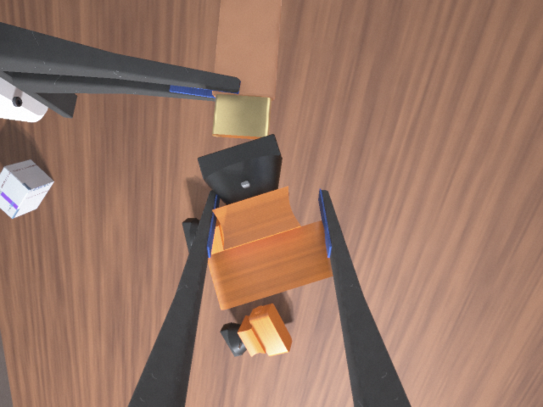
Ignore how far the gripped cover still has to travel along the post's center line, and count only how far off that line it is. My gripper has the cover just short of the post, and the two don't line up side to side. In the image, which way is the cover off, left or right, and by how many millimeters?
Left, 1 mm

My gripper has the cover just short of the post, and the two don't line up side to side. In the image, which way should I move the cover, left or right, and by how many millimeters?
Right, 1 mm

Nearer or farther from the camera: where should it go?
farther

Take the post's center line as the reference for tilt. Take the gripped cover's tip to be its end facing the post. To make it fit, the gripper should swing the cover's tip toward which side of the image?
Right

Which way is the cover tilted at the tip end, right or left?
Left

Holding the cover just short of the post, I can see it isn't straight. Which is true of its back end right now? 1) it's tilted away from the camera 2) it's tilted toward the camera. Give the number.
2

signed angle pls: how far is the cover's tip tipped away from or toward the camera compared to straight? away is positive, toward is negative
+3.2°
